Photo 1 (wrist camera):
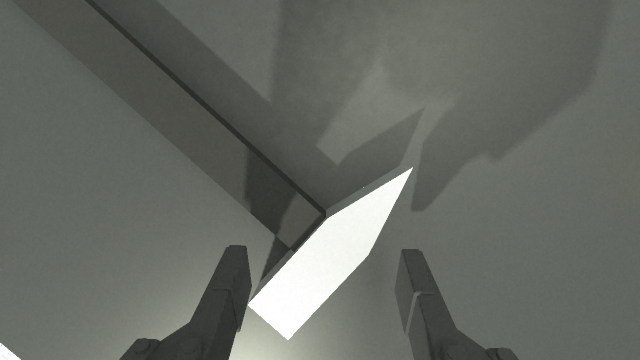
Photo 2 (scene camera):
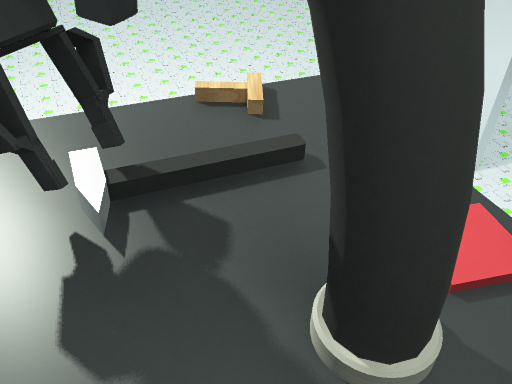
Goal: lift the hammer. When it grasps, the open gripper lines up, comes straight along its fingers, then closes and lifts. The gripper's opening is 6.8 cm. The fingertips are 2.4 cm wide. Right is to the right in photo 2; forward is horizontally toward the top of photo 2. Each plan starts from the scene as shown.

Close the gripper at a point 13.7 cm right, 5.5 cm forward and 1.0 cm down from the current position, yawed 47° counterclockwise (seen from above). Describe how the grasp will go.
It slips out of the fingers as they lift.

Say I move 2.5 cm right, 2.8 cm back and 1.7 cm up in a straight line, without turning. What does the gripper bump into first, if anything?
Nothing

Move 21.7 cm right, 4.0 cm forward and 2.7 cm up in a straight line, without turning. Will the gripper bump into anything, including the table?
No
